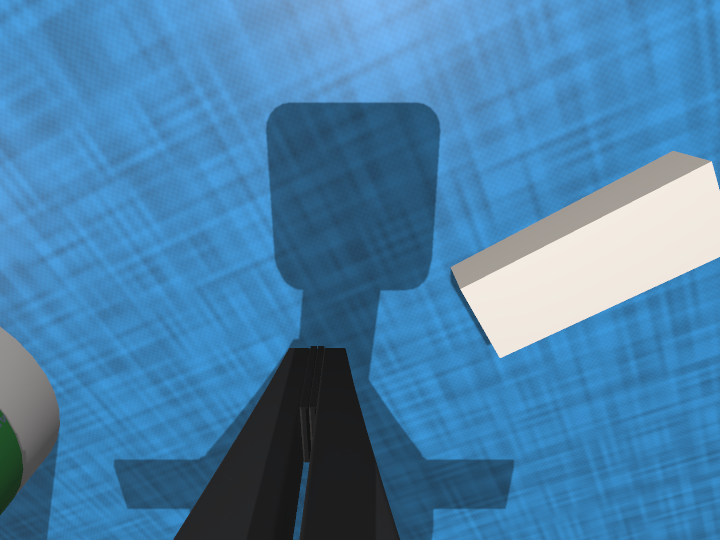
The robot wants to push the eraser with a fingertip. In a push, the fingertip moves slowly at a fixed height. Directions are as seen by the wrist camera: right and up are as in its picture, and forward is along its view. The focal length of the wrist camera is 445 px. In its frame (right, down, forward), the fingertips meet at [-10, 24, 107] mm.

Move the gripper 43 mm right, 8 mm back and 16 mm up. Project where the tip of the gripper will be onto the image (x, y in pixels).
[507, 304]

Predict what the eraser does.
It slides along with almost no turn.

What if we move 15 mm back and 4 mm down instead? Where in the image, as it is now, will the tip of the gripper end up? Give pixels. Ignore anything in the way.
[311, 405]

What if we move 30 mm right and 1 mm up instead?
[442, 365]

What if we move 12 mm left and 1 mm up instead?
[270, 367]

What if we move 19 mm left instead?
[241, 370]
